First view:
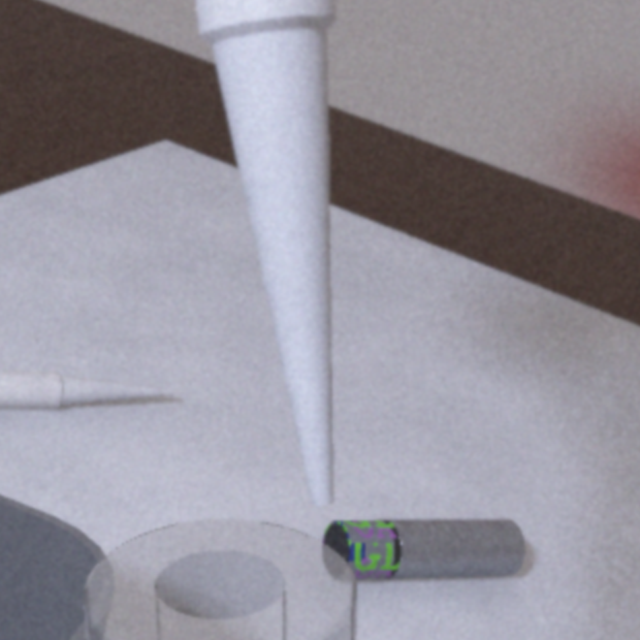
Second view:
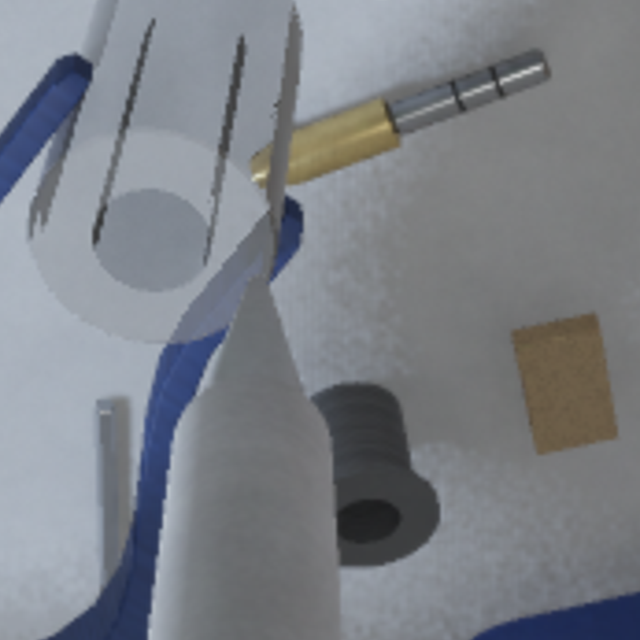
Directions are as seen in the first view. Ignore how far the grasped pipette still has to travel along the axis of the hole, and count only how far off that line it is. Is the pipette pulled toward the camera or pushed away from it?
pushed
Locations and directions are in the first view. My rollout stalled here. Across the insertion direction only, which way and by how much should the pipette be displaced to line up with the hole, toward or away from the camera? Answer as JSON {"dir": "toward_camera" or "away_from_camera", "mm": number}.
{"dir": "toward_camera", "mm": 6}
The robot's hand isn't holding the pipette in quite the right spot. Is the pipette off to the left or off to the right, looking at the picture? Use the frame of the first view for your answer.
It's off to the right.
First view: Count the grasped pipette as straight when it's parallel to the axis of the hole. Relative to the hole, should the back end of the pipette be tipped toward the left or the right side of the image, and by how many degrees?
Toward the right side, 6 degrees
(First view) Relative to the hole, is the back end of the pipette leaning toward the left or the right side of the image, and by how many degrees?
Toward the left side, 6 degrees
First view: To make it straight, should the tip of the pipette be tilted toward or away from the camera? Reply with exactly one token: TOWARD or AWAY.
AWAY
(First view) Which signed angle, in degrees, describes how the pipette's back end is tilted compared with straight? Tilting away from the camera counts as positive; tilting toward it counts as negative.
+14°
